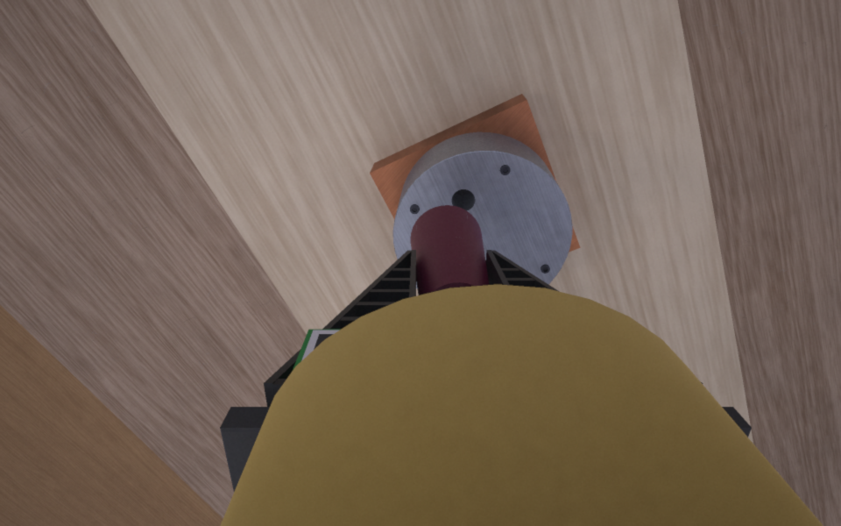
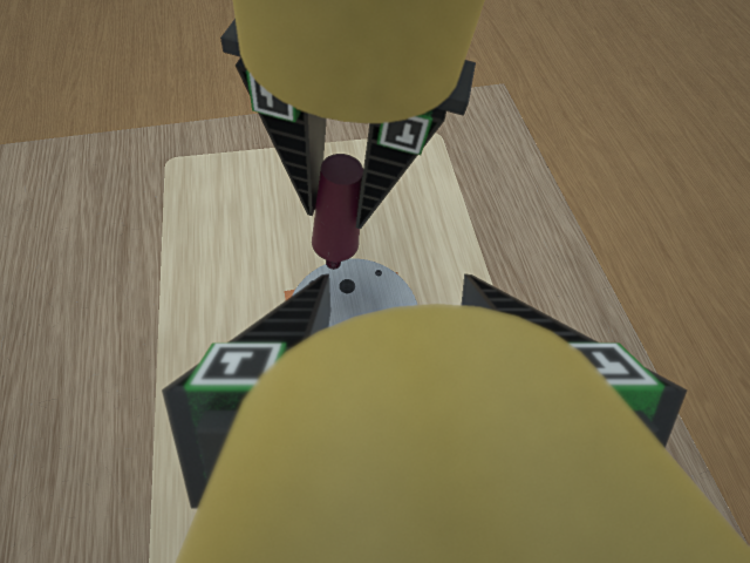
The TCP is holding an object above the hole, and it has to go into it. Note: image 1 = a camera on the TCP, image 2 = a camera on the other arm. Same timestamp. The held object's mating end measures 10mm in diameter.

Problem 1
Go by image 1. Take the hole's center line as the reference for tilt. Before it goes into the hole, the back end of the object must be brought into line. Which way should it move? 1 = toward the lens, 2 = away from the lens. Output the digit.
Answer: 2

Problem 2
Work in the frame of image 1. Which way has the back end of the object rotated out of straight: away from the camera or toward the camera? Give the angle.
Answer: Toward the camera, 4°

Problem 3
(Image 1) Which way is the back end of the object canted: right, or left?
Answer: It's canted right.

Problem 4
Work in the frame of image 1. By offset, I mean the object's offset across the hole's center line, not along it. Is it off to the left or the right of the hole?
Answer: left

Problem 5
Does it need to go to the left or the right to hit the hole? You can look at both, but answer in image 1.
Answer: right

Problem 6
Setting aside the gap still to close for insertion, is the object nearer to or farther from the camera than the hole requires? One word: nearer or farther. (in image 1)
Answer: nearer

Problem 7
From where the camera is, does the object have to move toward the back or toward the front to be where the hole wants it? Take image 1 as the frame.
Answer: back
